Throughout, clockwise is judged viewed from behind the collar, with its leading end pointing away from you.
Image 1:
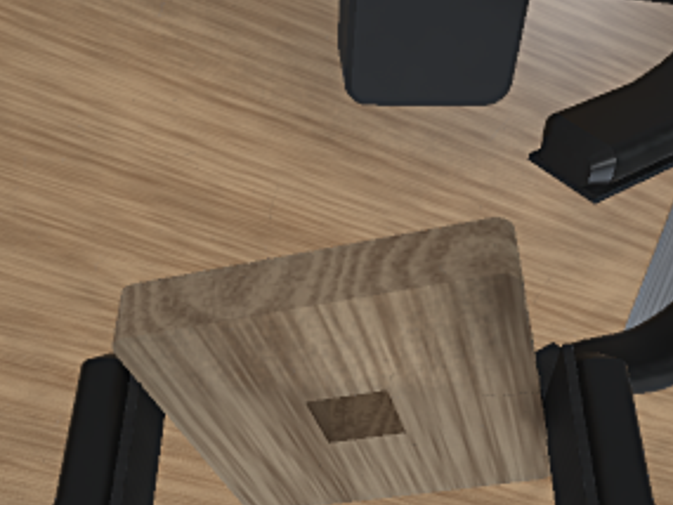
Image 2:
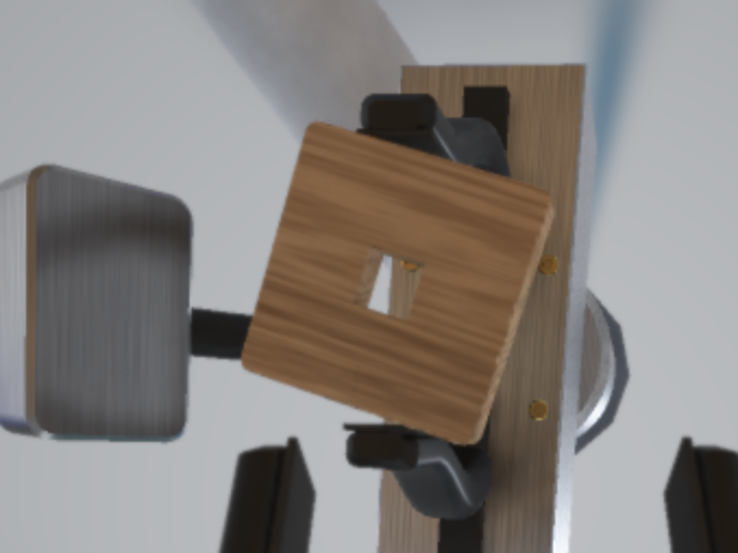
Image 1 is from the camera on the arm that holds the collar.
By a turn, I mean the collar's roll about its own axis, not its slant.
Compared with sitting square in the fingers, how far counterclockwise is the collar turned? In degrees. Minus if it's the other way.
15
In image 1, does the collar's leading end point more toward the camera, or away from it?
away
